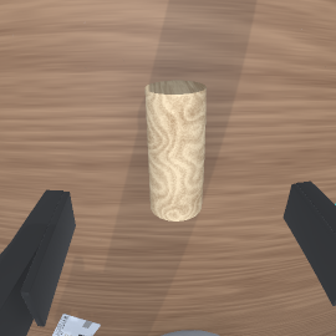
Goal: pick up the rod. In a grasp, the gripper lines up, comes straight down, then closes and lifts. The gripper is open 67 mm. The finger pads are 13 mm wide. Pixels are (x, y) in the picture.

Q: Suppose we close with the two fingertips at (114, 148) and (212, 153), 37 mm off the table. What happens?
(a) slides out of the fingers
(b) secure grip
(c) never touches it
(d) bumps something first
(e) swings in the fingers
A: a
